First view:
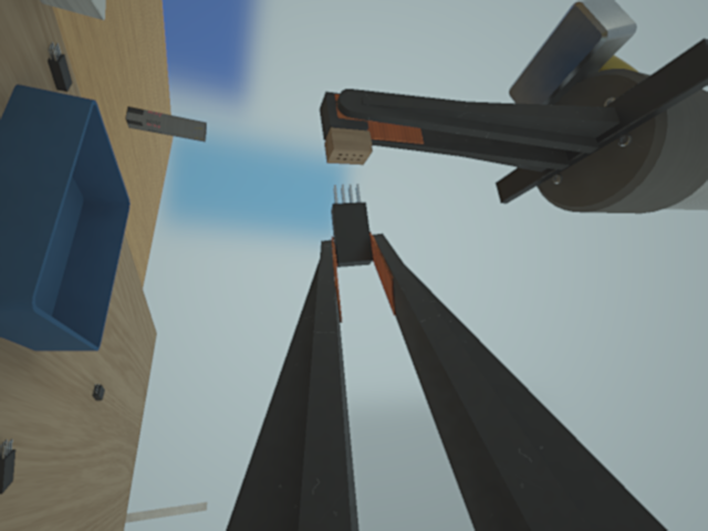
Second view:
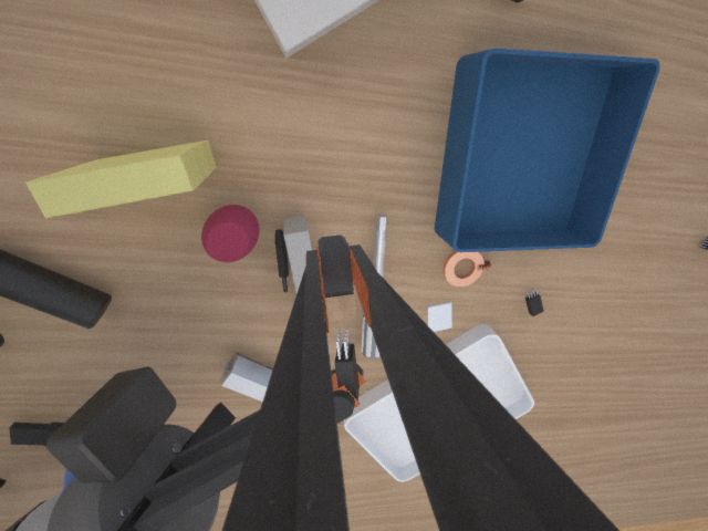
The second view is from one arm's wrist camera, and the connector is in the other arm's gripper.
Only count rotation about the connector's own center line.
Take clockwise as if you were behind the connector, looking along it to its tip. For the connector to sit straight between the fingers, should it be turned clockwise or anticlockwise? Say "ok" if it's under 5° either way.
Anticlockwise

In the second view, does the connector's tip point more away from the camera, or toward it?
Toward
